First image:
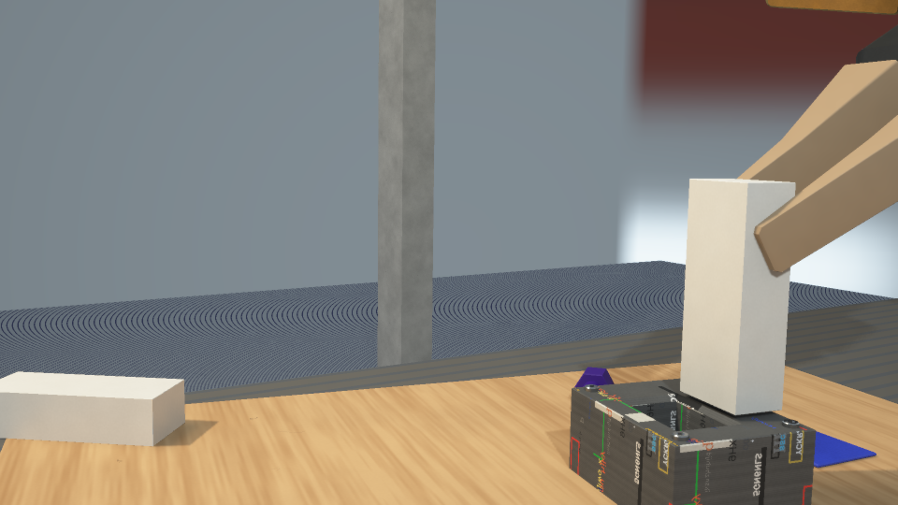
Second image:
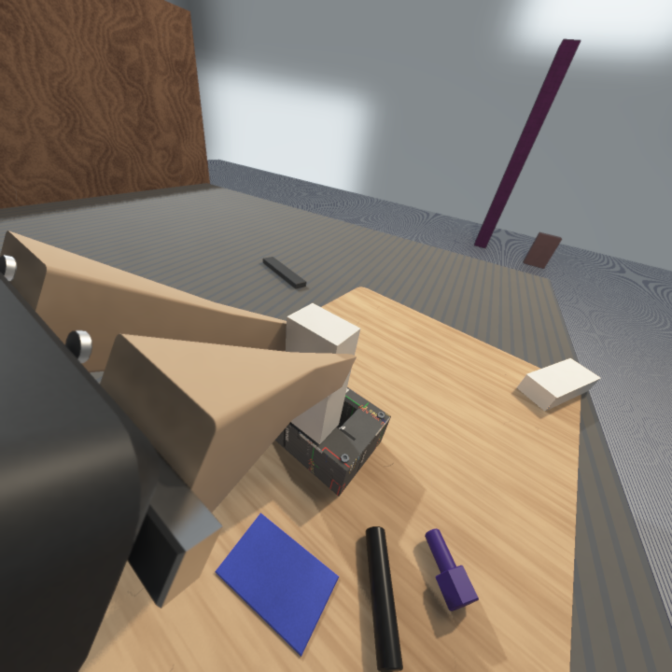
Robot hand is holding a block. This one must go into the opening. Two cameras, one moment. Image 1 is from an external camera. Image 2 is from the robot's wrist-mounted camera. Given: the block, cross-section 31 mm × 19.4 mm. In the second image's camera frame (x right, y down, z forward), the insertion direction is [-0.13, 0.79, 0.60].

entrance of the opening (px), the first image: [677, 411]
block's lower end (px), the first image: [729, 400]
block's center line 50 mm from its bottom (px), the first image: [736, 260]
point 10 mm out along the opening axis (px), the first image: [678, 383]
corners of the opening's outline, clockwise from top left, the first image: [625, 400], [676, 395], [733, 422], [678, 428]
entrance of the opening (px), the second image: [330, 403]
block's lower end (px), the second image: [310, 420]
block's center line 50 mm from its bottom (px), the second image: [318, 363]
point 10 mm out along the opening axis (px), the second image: [332, 393]
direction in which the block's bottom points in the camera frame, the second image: [-0.13, 0.79, 0.60]
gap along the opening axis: 2 mm
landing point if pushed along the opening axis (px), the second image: [310, 422]
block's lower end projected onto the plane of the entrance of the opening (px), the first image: [728, 405]
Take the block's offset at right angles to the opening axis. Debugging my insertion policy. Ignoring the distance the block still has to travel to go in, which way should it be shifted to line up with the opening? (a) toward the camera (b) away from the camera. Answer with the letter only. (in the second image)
b
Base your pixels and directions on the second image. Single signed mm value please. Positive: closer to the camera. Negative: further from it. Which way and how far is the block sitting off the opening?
18
